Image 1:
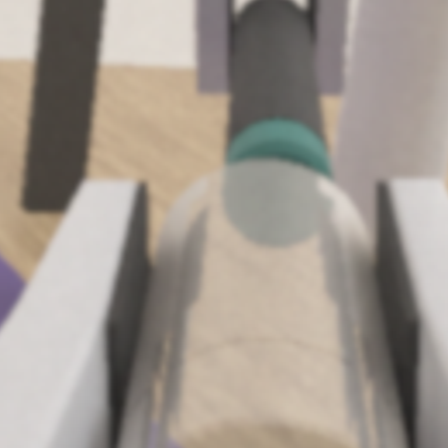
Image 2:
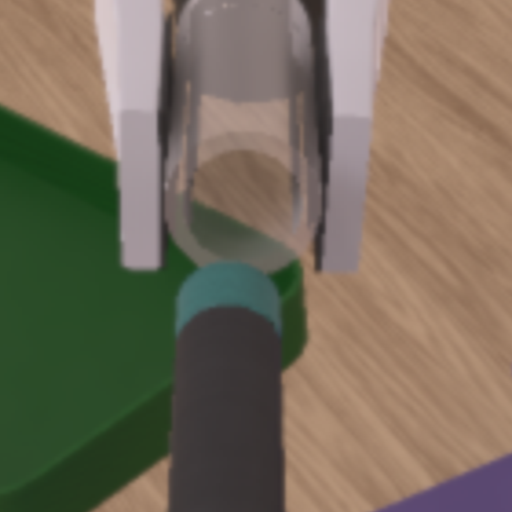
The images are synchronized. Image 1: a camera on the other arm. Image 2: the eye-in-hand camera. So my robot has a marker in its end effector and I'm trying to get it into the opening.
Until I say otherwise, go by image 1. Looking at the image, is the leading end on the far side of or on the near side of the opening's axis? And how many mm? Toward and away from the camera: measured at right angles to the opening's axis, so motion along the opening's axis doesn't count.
far side, 1.2 mm
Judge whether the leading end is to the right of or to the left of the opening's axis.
right
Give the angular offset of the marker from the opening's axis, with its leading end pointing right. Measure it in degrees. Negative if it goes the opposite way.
0
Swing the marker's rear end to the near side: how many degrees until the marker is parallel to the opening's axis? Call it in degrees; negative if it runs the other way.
1
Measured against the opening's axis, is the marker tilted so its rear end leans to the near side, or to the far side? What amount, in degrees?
far side, 1°
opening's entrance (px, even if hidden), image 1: (263, 262)
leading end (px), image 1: (278, 197)
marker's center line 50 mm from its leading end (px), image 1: (274, 87)
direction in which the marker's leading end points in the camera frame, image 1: [0.01, 0.30, -0.95]
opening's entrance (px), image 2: (242, 206)
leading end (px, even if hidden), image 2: (228, 302)
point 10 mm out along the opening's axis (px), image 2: (242, 244)
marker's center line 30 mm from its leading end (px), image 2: (227, 450)
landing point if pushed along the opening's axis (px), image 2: (230, 214)
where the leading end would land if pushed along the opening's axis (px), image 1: (280, 273)
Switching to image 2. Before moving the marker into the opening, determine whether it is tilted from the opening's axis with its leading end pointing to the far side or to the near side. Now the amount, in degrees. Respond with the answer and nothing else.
near side, 1°
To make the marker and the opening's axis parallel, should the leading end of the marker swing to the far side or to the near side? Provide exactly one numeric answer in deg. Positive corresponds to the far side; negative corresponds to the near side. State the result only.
1
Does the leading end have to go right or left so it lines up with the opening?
right
